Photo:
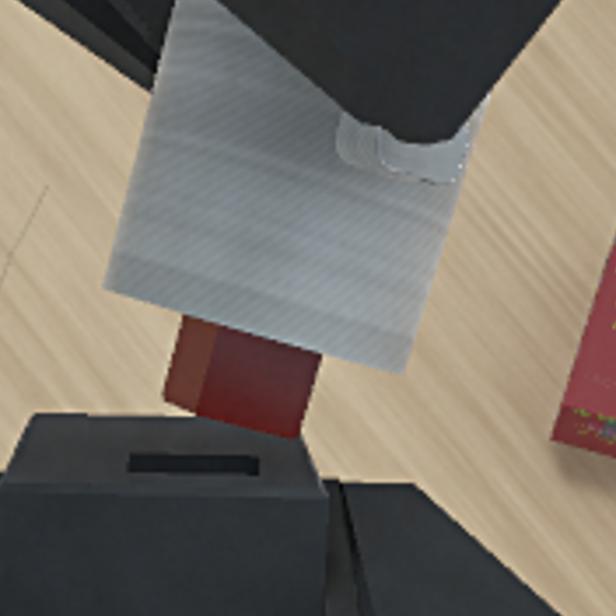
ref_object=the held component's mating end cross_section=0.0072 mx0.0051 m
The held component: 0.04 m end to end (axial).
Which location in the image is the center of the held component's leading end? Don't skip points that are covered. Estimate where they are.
[228, 420]

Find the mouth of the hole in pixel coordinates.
[195, 464]

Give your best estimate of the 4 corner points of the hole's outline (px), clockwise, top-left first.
[129, 453], [259, 456], [264, 475], [127, 472]

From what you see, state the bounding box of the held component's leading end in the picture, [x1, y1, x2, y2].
[159, 400, 297, 441]

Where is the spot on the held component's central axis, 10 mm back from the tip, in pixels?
[275, 255]

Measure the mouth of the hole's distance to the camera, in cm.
10.1 cm

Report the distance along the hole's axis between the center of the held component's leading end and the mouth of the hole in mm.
2.7 mm

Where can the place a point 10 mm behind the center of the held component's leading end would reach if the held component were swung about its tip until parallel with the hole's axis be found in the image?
[234, 249]

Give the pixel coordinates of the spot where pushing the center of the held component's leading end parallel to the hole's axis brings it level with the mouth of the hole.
[226, 465]

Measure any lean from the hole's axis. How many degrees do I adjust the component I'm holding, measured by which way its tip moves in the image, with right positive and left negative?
14°

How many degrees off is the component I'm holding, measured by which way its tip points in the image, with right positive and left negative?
-14°

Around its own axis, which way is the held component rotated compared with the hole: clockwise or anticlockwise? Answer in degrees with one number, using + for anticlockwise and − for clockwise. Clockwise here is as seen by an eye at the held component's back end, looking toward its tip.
24

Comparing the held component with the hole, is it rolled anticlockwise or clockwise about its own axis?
Anticlockwise

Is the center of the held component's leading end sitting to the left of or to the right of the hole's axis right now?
Right

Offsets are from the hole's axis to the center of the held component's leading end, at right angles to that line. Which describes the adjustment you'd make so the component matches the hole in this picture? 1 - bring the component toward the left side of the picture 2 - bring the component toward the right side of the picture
1

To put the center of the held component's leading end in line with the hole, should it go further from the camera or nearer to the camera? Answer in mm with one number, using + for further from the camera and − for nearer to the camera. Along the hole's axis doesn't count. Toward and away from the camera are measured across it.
0.2

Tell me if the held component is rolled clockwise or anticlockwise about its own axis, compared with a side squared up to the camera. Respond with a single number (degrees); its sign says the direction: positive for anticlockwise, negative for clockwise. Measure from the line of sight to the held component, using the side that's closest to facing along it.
28
